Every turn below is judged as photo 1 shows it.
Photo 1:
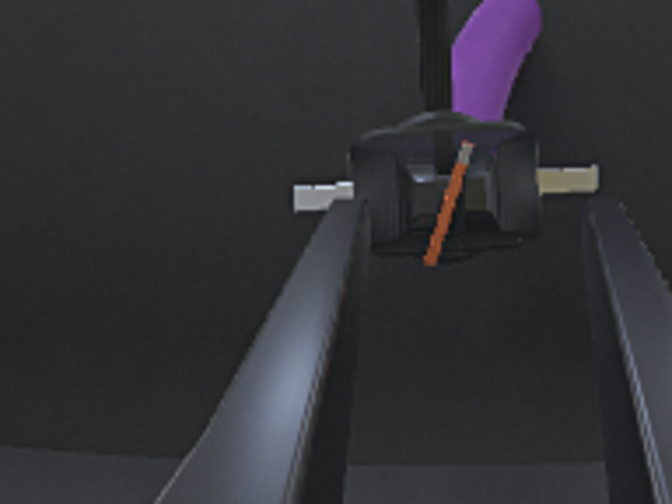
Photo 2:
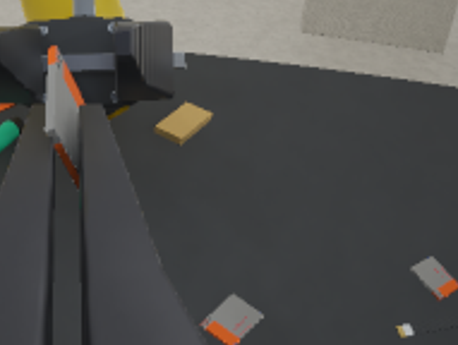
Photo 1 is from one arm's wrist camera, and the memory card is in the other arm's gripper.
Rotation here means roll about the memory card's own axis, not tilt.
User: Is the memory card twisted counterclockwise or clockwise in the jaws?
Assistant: Clockwise

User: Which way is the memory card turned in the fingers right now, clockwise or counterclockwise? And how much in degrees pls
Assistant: Clockwise, 22°
